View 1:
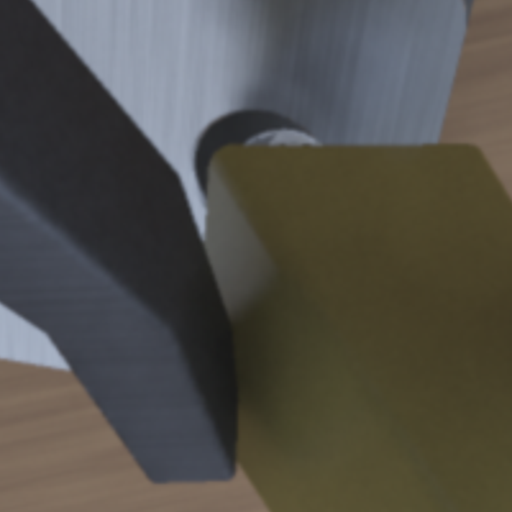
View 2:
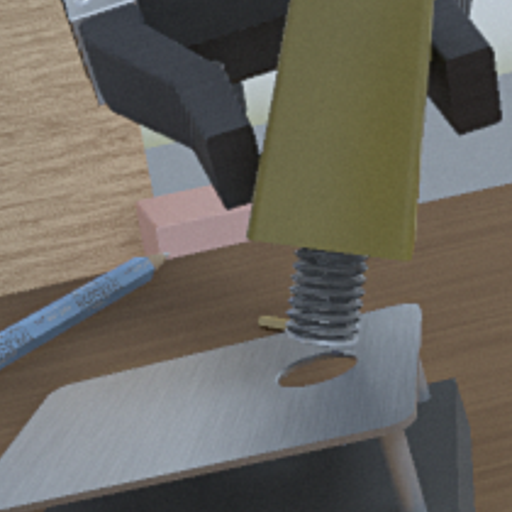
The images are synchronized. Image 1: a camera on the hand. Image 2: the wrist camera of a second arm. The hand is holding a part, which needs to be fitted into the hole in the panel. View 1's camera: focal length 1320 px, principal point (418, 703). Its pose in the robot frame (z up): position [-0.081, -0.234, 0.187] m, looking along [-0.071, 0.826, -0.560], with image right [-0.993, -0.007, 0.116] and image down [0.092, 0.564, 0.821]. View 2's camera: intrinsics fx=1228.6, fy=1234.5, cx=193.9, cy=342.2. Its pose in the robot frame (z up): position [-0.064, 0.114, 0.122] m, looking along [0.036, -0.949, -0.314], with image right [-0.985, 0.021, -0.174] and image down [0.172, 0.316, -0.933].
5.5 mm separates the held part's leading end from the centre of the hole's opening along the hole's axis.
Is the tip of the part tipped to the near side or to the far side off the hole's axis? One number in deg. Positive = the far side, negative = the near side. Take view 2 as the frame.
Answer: -3
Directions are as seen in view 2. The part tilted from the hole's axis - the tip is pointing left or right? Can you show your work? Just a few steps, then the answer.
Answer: Tip at (320, 338)
50 mm back along its center line: (352, 97)
If it were straight, that would be at (252, 108)
The difference has a component of 100.2 px right
At about 5.04 px/mm, that's 100.2 / 5.04 = 19.9 mm
Its back end leans asin(19.9 / 50) = 23° that way, so its tip points left
Answer: Left
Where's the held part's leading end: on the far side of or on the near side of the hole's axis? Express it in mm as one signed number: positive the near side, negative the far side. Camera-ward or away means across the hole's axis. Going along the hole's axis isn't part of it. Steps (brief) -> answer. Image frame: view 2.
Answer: View 2: tip at (320, 338), hole at (316, 368)
View 1: tip at (275, 187), hole at (260, 175)
Let g be the gap along the axis, d the offset away from view 2's camera, and s the offset to the right in view 2
s ≈ 2.6 mm
In view 2 it looks 5.8 mm out along the axis: 0.94 g + 0.33 d = 5.8
In view 1 it looks 0.9 mm out along the axis: 0.54 g - 0.82 d - 0.17 s = 0.9
Solving: g = 5.5 mm, d = 2.0 mm
Answer: -2.0
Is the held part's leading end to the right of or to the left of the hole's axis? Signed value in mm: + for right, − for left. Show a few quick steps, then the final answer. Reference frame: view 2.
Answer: Tip at (320, 338), hole at (316, 368)
Gap along the axis ≈ 5.5 mm
Pushed straight in, it lands at (327, 361)
Its miss has a component of 12.5 px right
Scale that way ≈ 4.75 px/mm
Offset = 12.5 / 4.75 = 2.6 mm
Answer: 2.6
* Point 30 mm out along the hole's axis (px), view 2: (276, 234)
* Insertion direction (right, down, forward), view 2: [0.30, 0.91, 0.28]
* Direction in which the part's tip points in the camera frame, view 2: [-0.10, 0.96, 0.25]
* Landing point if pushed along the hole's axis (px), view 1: (279, 162)
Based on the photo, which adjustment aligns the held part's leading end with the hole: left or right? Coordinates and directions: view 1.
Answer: Left
